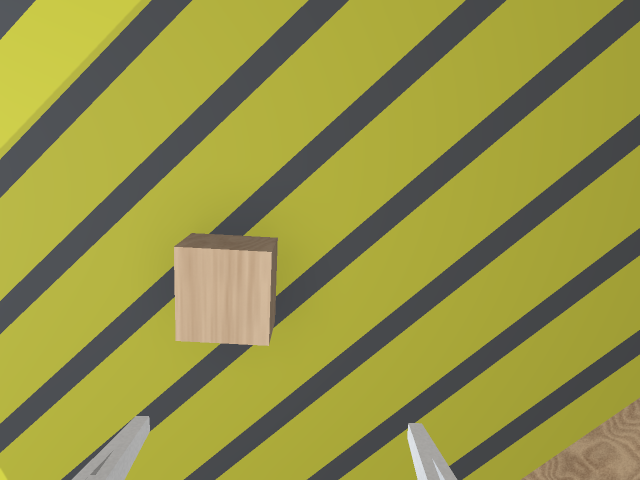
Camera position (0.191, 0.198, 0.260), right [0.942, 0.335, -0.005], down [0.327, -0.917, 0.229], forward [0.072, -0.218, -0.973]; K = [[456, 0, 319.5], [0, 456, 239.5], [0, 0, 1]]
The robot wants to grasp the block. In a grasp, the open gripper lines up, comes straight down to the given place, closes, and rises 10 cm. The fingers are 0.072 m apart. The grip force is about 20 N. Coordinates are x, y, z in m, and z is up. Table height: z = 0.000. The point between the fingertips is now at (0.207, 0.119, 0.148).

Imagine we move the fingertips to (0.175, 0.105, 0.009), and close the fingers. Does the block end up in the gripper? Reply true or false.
true

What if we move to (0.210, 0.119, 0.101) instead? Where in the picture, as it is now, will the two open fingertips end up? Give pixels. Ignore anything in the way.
(203, 348) and (393, 353)
